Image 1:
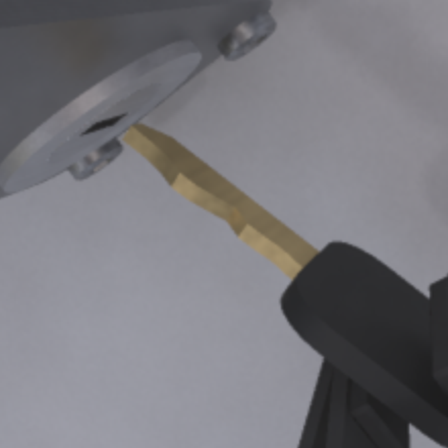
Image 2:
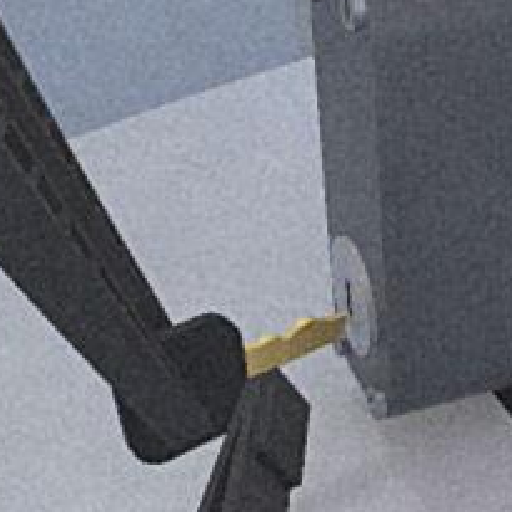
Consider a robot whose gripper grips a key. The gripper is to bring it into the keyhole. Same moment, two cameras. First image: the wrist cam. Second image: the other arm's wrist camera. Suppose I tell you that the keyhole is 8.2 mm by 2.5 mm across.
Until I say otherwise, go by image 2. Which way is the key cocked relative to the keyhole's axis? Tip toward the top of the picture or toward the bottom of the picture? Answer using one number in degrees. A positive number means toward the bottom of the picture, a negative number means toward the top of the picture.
-10
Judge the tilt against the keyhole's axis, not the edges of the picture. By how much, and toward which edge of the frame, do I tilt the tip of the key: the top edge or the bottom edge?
10° toward the bottom edge
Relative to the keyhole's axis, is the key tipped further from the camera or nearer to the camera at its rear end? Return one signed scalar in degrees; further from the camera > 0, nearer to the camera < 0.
-15
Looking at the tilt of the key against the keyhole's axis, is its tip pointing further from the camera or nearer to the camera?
Further
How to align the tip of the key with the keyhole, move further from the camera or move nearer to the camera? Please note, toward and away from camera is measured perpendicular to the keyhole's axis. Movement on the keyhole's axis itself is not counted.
Nearer
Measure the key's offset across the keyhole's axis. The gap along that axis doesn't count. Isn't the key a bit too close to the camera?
No
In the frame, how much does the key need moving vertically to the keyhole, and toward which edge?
3.7 mm, toward the top edge
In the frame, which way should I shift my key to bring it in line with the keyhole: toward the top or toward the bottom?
top
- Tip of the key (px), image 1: (130, 131)
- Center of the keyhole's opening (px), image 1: (104, 123)
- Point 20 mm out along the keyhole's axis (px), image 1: (226, 288)
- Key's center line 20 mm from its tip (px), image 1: (286, 251)
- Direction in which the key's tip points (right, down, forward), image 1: [-0.79, -0.61, -0.06]
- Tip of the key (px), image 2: (343, 318)
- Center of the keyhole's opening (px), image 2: (349, 297)
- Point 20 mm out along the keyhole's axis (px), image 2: (248, 320)
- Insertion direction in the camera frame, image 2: [0.93, -0.23, 0.28]
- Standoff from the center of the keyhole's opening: 1.5 mm
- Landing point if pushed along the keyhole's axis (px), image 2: (350, 316)
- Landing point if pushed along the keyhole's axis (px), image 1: (122, 119)
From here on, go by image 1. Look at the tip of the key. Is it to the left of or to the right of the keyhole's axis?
Right
